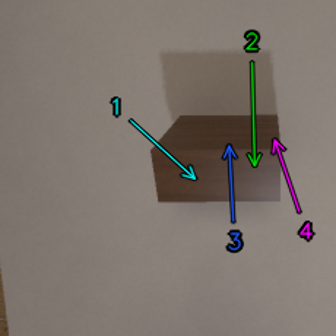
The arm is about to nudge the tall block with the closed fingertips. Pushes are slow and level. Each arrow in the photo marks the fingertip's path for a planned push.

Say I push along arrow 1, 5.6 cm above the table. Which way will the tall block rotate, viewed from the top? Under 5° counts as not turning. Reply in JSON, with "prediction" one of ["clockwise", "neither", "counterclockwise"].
{"prediction": "counterclockwise"}
